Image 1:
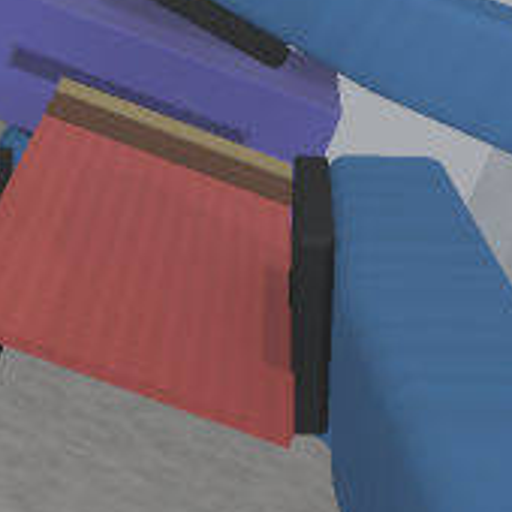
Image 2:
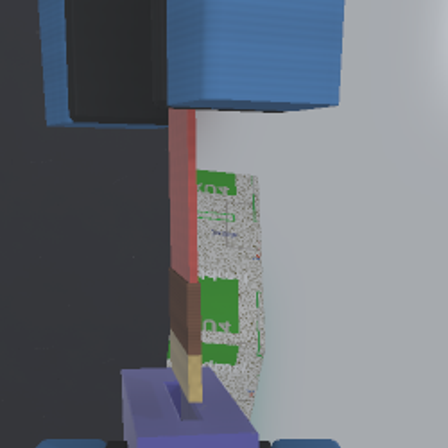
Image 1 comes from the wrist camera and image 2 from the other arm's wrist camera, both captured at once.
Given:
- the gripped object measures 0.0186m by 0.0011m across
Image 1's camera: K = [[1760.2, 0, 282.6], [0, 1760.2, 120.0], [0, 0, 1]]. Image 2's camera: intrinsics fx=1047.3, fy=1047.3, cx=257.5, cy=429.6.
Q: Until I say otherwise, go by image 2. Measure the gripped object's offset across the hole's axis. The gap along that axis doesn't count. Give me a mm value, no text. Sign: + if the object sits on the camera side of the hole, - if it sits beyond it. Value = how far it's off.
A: 4
